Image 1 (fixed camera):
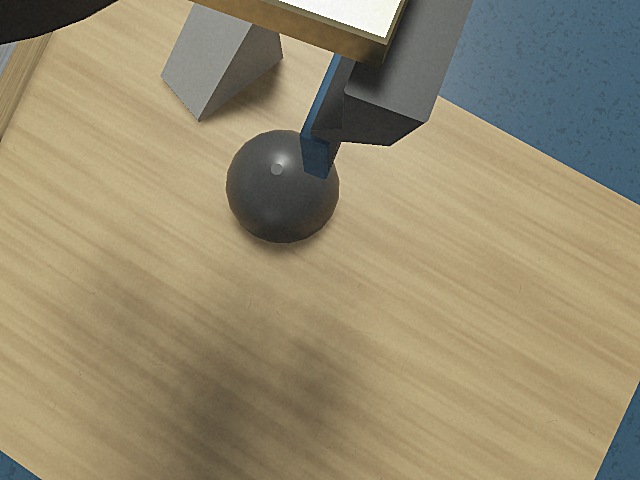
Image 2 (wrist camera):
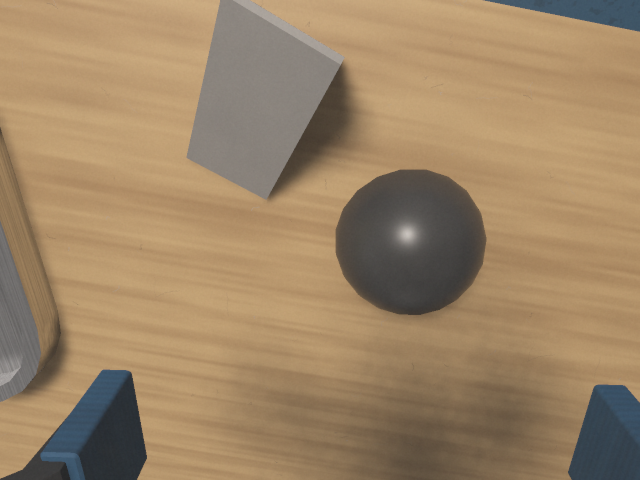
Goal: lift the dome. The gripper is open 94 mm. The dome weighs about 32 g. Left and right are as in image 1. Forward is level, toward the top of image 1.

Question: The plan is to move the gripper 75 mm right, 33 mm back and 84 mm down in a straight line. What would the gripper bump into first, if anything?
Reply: The dome
